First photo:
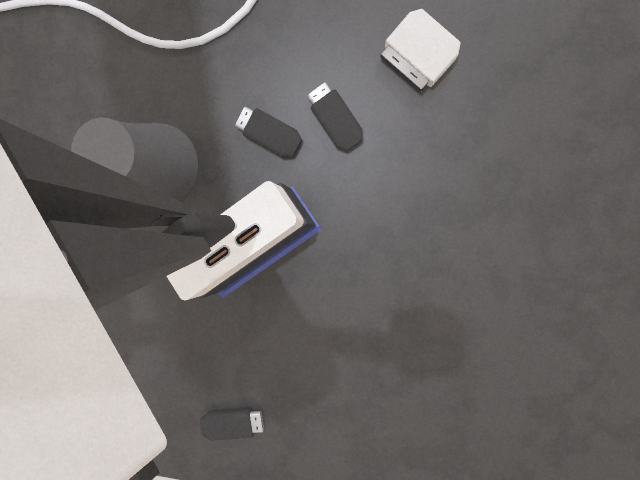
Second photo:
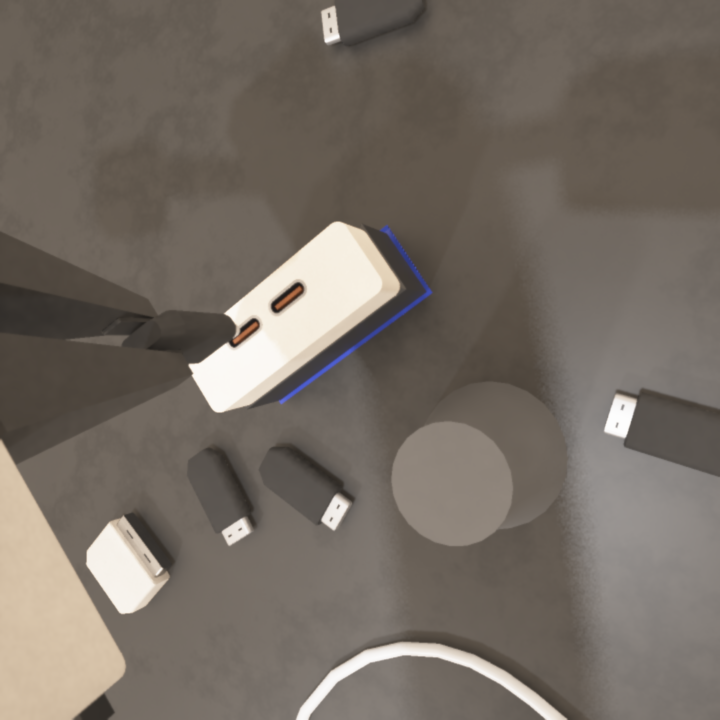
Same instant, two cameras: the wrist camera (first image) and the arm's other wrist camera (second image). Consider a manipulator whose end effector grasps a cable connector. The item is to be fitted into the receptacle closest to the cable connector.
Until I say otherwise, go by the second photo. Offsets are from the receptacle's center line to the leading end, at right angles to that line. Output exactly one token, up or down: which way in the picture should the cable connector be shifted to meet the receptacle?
up
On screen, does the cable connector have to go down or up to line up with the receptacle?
Up
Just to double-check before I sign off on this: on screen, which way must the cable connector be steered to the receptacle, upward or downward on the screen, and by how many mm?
Upward, 1.6 mm
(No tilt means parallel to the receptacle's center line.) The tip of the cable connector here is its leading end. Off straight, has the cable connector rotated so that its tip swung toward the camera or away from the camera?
Away from the camera
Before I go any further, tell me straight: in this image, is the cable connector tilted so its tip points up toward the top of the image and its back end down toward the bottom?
No
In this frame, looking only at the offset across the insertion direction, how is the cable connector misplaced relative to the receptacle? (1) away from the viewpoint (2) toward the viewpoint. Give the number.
2
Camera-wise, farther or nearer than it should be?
Nearer
